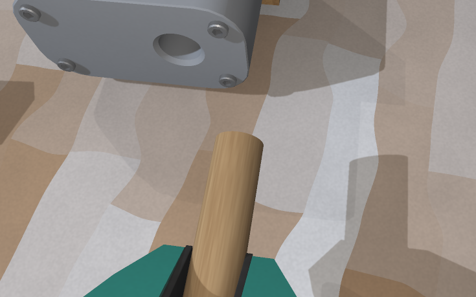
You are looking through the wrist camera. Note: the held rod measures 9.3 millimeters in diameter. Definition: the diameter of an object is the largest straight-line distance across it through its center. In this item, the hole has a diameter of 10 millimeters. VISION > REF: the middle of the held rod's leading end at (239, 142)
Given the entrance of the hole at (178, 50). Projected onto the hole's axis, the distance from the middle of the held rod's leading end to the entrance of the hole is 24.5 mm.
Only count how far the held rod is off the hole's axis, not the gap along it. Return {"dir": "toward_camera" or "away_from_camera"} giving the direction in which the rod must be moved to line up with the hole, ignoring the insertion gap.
{"dir": "away_from_camera"}
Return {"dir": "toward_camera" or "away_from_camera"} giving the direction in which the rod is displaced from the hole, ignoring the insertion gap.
{"dir": "toward_camera"}
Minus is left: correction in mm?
-16.5 mm
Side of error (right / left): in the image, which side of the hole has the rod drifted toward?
Right
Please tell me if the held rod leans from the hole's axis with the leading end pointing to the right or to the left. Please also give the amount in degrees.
0°
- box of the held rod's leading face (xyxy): [215, 131, 263, 152]
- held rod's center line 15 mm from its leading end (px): (225, 217)
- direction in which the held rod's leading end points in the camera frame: [0.14, -0.89, 0.44]
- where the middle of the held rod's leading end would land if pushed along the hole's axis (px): (258, 40)
